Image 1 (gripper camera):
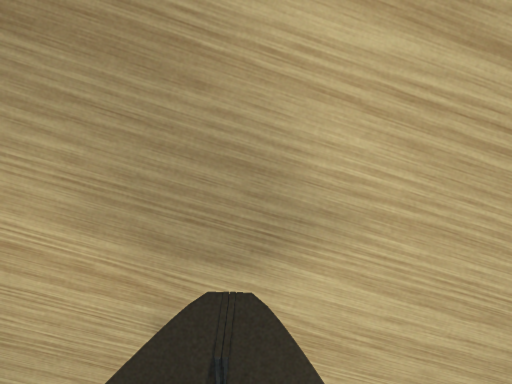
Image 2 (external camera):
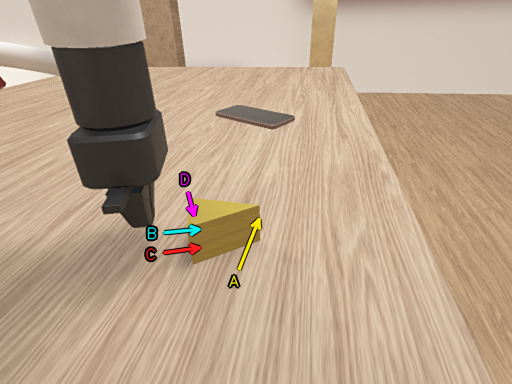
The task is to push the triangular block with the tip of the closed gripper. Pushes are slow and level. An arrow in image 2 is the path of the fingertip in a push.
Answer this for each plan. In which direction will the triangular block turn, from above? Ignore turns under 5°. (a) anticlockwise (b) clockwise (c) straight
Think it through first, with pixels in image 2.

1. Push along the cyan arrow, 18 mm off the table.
Center of mass: (214, 227)
Path: (164, 232) to (199, 229)
The line of the push goes through the center of mass.
That leaves almost no lever to turn it.
Answer: c
